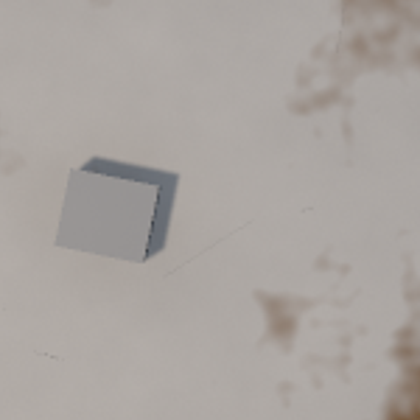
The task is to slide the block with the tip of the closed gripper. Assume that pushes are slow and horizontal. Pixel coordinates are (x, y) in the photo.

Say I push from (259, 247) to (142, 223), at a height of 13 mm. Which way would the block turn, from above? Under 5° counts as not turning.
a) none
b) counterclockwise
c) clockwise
a

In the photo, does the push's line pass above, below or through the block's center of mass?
Through it

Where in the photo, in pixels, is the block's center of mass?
(109, 215)
